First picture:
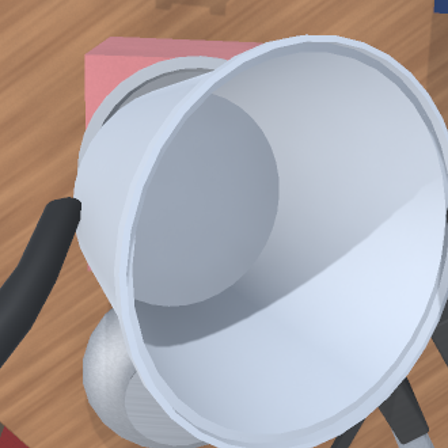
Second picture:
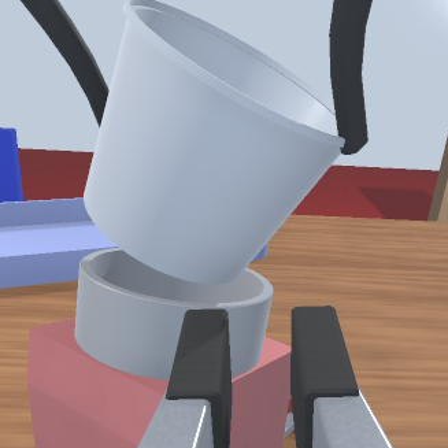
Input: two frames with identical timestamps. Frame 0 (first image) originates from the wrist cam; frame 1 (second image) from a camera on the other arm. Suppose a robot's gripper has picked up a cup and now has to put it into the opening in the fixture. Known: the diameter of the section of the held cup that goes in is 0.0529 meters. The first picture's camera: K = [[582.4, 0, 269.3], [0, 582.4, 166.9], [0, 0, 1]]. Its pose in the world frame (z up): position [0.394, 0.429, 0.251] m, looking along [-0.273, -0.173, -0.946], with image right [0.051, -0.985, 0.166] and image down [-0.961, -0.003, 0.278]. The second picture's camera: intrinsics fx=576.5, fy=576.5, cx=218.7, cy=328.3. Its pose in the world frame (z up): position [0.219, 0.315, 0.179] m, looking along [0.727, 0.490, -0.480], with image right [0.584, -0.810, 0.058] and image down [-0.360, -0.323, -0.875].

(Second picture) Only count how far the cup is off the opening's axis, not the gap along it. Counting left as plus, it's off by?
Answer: 5 mm
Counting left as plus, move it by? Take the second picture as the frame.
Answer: -5 mm
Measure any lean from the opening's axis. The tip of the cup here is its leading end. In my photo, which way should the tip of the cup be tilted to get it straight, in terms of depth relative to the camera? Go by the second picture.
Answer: Toward the camera
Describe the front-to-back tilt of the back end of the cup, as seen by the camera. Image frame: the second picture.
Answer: Leaning toward the camera
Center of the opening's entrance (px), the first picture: (199, 175)
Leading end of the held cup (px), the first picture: (187, 199)
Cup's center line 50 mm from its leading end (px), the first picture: (318, 247)
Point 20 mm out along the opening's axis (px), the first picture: (204, 186)
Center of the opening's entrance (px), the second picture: (178, 272)
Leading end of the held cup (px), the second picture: (167, 227)
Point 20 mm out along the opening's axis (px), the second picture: (186, 209)
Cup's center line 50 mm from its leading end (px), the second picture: (246, 71)
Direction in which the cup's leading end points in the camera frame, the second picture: [-0.46, 0.72, 0.52]
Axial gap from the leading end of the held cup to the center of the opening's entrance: 14 mm
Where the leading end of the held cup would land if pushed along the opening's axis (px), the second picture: (162, 271)
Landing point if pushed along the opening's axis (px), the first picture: (185, 190)
